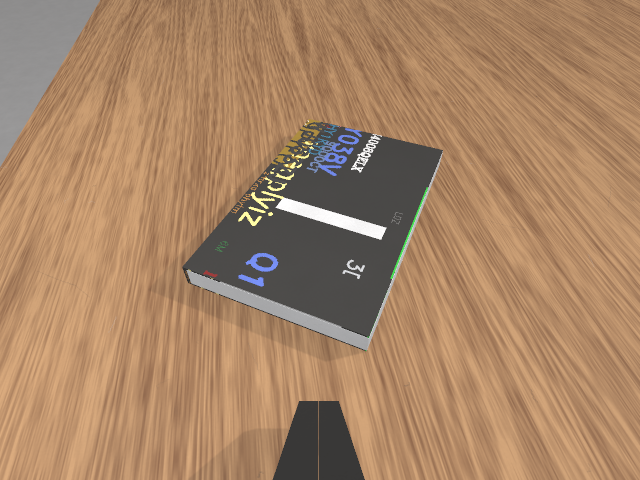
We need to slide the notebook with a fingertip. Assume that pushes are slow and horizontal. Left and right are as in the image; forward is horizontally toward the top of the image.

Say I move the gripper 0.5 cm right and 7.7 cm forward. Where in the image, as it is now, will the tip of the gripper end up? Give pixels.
(329, 250)

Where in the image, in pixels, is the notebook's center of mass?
(331, 208)

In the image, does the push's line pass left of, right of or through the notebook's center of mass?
Through it

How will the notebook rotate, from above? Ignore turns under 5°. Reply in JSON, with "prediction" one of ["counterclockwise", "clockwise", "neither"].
{"prediction": "neither"}
